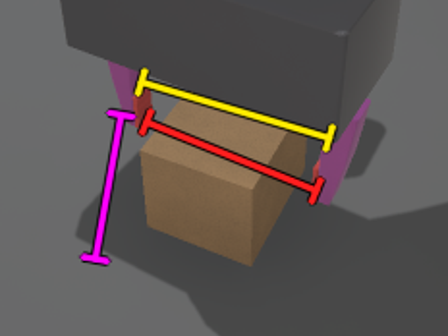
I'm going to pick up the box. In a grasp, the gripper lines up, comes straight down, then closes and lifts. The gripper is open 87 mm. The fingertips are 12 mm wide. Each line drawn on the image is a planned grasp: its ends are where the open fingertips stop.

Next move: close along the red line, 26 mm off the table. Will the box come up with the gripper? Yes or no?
Yes
